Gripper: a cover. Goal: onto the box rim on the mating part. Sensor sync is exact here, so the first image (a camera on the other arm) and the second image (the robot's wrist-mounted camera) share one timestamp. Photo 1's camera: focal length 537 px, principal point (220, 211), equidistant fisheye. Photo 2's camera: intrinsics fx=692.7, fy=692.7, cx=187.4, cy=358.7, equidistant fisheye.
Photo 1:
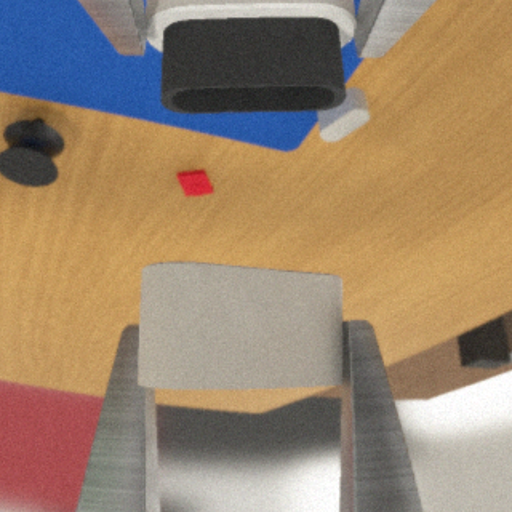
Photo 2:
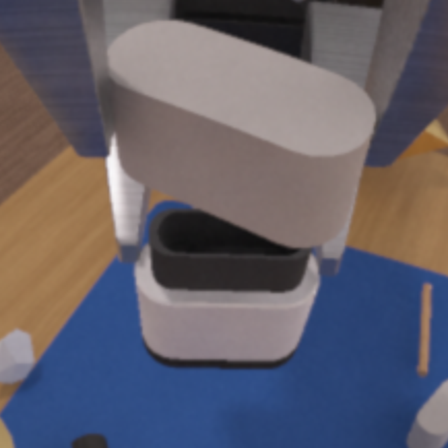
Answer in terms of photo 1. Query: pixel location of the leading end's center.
(246, 274)
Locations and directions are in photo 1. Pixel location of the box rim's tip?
(253, 99)
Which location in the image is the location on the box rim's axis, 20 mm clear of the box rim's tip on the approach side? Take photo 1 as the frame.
(256, 209)
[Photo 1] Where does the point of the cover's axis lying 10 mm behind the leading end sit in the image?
(246, 330)
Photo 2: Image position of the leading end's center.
(231, 176)
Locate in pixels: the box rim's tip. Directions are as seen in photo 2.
(231, 233)
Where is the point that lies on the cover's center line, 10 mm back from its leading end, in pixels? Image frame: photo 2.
(234, 131)
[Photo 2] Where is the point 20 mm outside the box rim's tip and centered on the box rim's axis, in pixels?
(238, 169)
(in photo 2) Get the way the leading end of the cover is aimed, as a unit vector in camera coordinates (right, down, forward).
[0.02, 0.43, 0.90]
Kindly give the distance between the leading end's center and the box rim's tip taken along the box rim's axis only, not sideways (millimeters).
29.9
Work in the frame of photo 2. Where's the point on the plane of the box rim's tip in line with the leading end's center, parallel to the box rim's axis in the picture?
(222, 273)
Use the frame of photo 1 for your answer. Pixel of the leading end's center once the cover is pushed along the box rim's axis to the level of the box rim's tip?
(243, 119)
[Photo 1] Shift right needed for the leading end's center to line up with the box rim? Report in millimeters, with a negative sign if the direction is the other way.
2.0
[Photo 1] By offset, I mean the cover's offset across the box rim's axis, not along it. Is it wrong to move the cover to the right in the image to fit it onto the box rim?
No
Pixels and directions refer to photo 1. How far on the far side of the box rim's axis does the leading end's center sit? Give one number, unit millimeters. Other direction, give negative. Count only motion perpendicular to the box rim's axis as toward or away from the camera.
9.2
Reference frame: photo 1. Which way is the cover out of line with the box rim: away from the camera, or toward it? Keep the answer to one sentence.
It is out of line away from the camera.
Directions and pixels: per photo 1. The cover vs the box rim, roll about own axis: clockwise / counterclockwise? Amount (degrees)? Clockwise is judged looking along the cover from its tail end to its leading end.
28 degrees clockwise
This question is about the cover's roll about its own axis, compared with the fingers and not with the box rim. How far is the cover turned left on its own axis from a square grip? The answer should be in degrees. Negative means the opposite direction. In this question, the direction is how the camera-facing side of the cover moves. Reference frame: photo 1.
-28
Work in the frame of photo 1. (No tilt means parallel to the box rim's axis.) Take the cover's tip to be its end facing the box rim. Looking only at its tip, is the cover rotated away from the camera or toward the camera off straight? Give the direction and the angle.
Away from the camera, 2°
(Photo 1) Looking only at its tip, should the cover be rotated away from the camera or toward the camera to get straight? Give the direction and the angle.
Toward the camera, 2°
